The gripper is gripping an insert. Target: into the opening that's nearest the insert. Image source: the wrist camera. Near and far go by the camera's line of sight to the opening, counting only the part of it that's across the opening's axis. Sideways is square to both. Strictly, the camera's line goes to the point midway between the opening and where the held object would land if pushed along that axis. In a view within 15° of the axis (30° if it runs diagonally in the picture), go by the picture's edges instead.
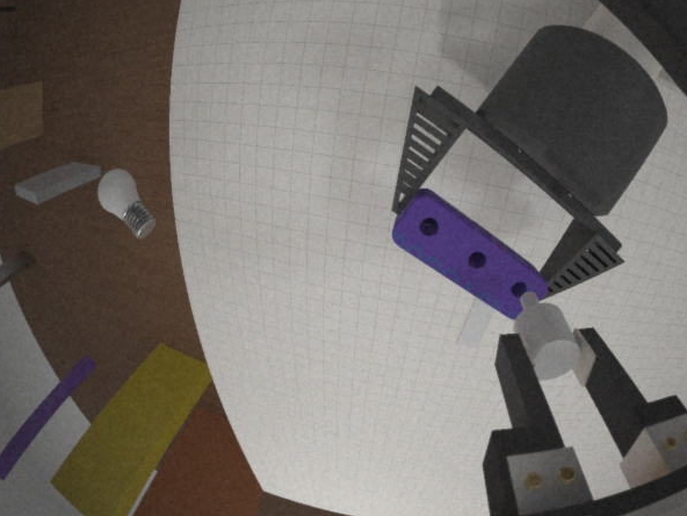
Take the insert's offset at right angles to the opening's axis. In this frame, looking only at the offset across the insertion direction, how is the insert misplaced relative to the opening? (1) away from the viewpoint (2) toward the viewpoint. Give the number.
2
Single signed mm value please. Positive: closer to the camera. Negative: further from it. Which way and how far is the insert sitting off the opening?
4.8
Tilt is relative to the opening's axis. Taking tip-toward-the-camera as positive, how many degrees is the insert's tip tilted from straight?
4.4 degrees
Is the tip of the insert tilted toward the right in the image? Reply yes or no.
yes
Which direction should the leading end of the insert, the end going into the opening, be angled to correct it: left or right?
left
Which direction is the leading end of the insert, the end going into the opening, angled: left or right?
right
